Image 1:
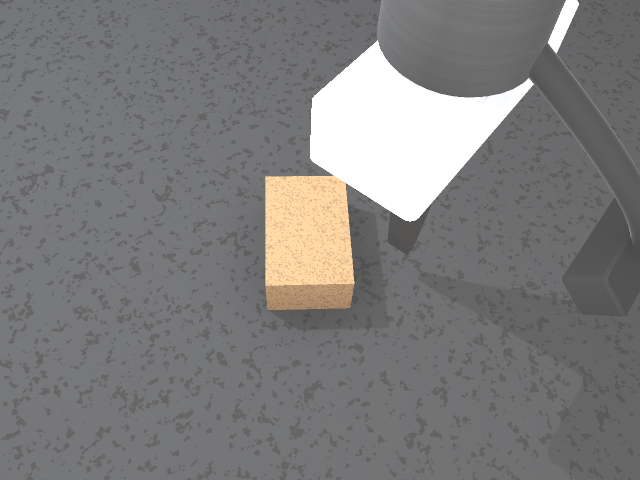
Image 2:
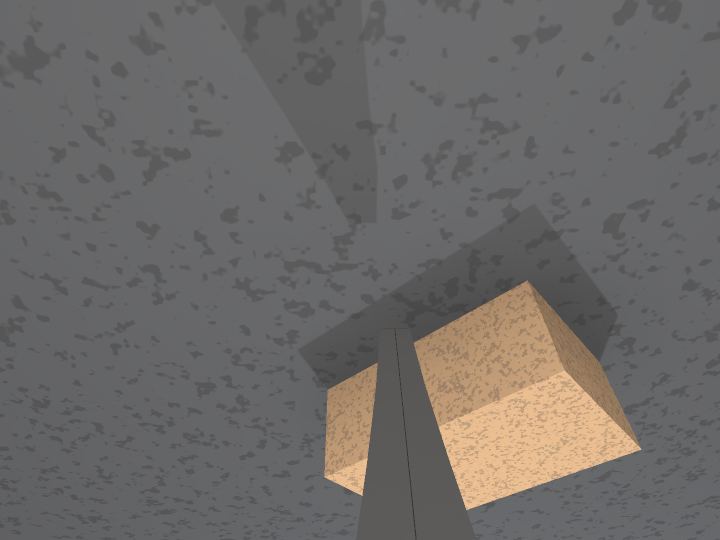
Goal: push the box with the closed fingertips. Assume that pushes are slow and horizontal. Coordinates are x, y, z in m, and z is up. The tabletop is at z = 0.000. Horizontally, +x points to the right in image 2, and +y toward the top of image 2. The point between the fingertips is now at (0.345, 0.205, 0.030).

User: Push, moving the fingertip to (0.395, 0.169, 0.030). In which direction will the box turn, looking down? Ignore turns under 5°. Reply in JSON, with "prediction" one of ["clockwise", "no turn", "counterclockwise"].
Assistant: {"prediction": "clockwise"}
